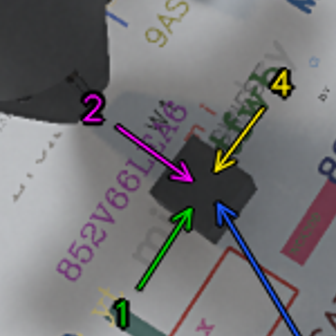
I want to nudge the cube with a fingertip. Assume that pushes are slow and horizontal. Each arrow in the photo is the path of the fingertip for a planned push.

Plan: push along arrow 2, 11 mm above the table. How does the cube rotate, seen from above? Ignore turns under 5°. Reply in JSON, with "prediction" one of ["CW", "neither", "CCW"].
{"prediction": "neither"}
